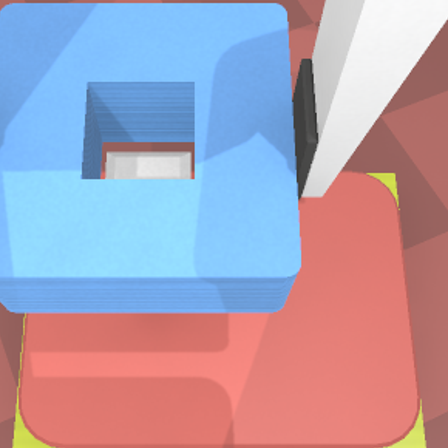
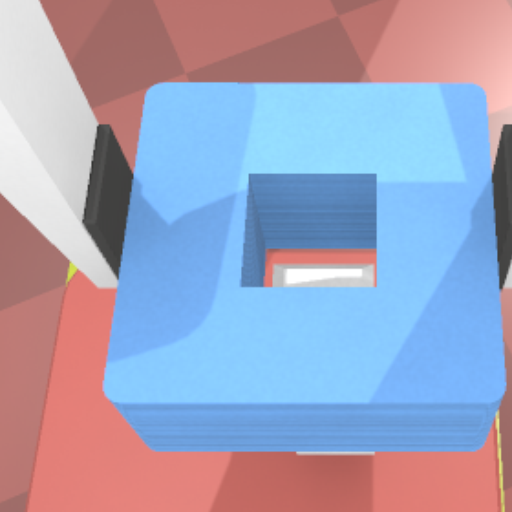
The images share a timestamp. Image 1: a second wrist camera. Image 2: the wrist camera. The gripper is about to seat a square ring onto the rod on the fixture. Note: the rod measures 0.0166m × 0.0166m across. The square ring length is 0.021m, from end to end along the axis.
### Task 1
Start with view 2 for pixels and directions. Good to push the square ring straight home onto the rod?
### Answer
Yes. It's lined up and straight, so slide it straight on.

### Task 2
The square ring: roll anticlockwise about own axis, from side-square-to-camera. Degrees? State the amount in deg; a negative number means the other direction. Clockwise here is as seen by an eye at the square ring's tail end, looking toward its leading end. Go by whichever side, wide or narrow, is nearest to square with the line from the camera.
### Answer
-8

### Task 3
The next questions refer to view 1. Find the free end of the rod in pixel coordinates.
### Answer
(147, 186)

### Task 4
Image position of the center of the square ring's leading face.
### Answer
(147, 183)

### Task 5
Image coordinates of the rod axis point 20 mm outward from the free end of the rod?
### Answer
(139, 136)

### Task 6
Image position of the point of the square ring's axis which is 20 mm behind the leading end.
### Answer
(139, 132)

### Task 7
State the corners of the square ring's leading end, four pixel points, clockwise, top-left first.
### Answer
(26, 71), (274, 71), (286, 313), (2, 313)

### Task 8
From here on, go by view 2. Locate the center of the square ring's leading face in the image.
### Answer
(319, 298)

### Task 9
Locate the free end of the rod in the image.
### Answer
(321, 303)

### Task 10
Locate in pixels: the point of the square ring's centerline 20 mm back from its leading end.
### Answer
(311, 232)

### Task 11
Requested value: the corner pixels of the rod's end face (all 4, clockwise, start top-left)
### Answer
(283, 268), (361, 268), (361, 339), (280, 339)

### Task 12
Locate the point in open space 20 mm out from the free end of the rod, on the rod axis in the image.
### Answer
(313, 239)

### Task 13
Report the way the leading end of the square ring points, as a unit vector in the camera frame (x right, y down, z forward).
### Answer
[0.00, 0.43, 0.90]

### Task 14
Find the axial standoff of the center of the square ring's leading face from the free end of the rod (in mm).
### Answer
1.6 mm

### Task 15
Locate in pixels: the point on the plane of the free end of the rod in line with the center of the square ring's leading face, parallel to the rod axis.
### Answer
(320, 302)

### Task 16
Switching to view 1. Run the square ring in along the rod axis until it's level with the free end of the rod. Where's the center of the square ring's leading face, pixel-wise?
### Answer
(148, 187)
